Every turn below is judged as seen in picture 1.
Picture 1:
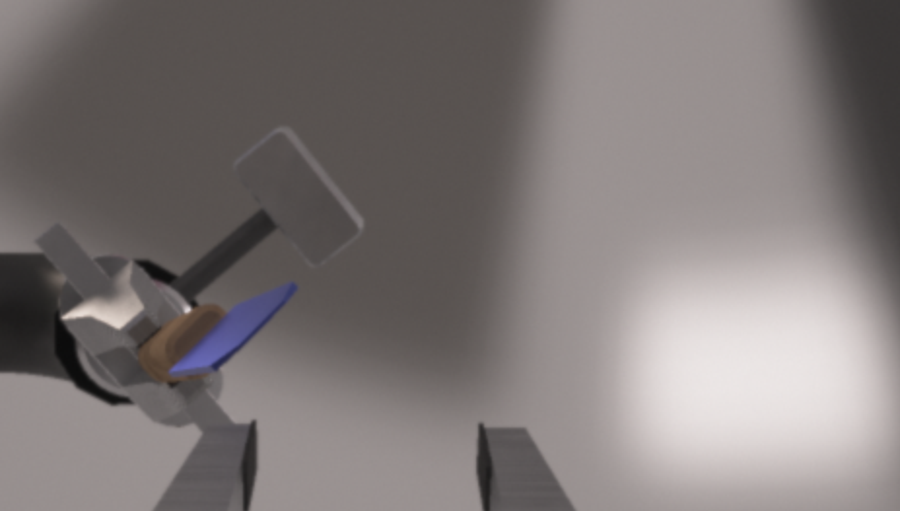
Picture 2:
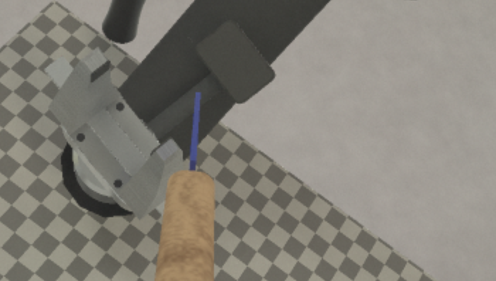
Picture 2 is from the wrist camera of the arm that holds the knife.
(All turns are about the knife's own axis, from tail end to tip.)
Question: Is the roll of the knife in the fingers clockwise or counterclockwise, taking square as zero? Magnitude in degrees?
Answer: counterclockwise, 3.6 degrees
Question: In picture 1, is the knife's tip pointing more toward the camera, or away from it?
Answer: toward
